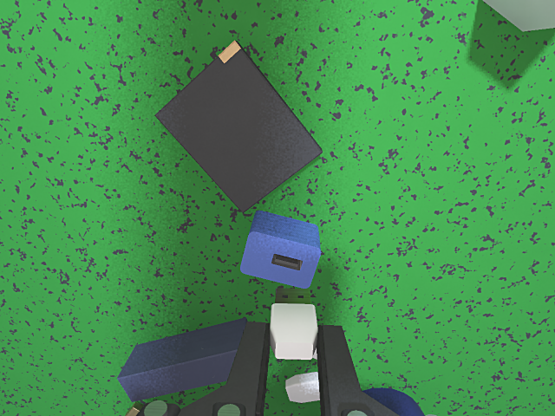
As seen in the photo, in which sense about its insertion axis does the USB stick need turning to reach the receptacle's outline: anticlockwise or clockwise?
clockwise

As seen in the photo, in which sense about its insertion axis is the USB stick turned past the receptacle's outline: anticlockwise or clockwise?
anticlockwise

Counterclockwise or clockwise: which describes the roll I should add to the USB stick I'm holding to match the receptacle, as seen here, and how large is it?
Clockwise, 14°.

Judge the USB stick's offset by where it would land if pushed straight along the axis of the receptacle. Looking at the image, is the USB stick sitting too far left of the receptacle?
No

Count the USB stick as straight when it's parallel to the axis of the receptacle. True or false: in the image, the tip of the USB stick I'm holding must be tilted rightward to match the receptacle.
True

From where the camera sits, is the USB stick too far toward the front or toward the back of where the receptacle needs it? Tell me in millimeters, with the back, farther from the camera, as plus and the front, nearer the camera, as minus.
-1 mm

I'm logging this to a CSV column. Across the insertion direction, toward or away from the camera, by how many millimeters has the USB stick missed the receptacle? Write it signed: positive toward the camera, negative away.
1

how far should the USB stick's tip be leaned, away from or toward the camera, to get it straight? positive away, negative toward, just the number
-3°
